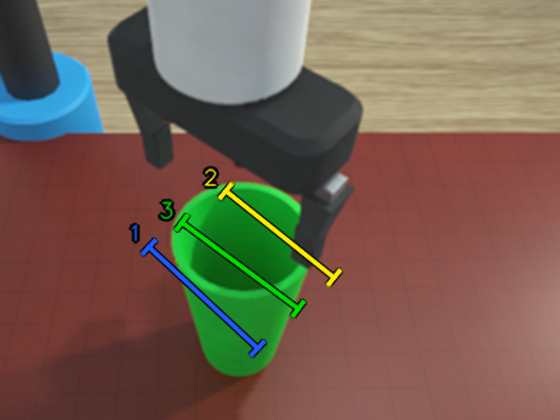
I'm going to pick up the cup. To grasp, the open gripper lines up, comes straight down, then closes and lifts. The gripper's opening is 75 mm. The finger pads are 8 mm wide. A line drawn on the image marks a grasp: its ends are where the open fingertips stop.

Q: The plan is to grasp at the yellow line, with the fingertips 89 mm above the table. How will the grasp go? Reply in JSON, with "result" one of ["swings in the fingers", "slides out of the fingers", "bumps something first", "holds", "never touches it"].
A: {"result": "slides out of the fingers"}
